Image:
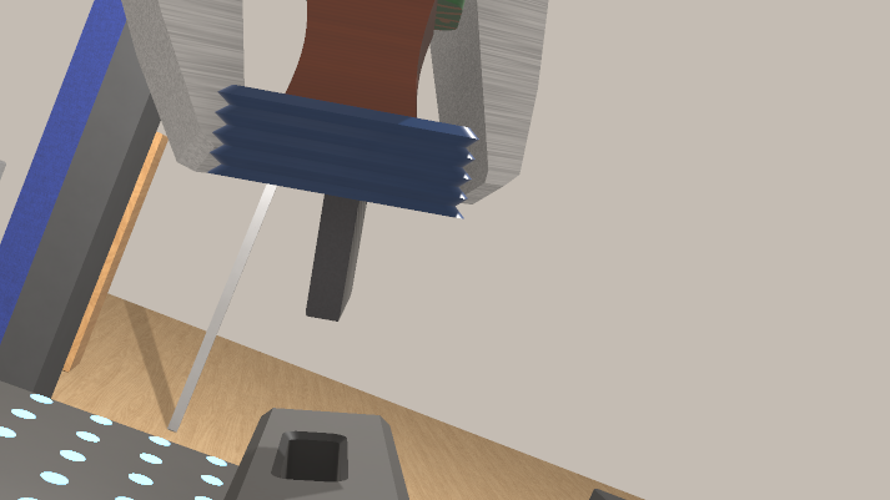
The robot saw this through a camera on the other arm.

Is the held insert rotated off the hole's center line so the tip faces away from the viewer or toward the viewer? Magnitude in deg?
Away, 6°
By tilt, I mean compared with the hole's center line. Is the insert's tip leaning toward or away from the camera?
It's leaning away from the camera.
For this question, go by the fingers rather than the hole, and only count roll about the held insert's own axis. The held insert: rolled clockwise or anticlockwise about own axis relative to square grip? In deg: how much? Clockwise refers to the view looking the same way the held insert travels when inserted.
Clockwise, 29°
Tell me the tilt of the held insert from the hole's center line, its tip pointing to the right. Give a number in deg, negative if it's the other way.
-5
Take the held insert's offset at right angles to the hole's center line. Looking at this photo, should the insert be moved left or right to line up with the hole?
It should be moved left.
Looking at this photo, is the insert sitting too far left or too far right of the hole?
It's sitting too far right.
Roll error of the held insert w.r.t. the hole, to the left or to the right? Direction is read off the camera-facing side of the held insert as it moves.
Left
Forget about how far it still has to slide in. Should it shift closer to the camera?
Yes
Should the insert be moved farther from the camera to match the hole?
No
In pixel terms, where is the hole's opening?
[312, 453]
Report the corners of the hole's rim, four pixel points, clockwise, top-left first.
[289, 432], [340, 435], [340, 480], [278, 476]
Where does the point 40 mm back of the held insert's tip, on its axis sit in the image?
[376, 23]
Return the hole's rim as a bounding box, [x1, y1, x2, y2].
[278, 432, 340, 480]
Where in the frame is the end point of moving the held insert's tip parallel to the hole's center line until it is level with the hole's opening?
[319, 438]
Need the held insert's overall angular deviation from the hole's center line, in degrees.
8°
